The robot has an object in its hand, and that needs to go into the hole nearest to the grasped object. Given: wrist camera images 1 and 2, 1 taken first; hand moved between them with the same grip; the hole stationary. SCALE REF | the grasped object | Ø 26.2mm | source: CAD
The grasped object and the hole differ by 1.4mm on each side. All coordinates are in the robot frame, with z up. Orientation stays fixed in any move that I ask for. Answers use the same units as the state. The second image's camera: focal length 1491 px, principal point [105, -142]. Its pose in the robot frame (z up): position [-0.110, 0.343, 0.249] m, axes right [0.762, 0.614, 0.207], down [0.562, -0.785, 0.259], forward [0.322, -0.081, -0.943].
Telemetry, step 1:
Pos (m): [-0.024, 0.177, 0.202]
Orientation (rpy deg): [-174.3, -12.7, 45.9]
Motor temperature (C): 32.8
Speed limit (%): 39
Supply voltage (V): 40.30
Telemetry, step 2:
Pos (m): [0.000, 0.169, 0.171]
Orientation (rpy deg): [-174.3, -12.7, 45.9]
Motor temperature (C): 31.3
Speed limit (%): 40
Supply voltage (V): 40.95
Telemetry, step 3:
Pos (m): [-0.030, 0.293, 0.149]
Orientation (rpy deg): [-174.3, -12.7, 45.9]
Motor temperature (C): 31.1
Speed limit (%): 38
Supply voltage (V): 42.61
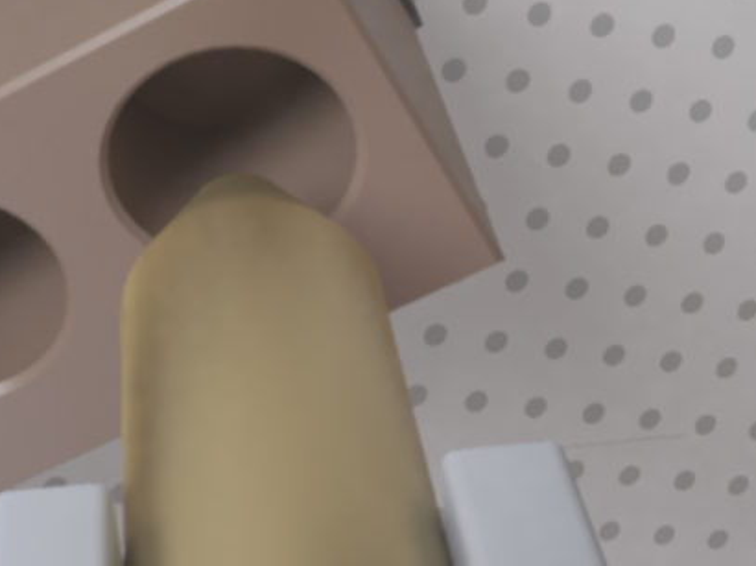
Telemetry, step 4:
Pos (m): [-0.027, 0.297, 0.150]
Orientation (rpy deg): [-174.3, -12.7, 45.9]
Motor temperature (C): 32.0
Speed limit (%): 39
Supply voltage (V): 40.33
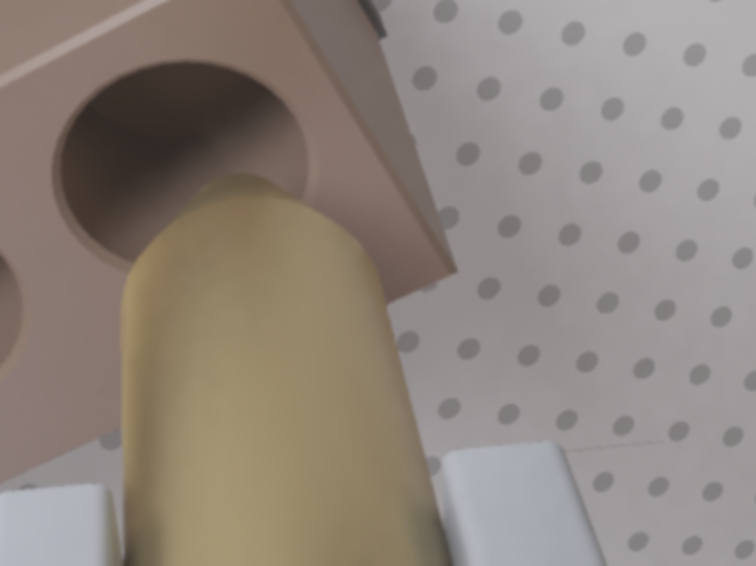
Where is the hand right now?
[-0.027, 0.297, 0.150]
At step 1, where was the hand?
[-0.024, 0.177, 0.202]
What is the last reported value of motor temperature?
32.0 C
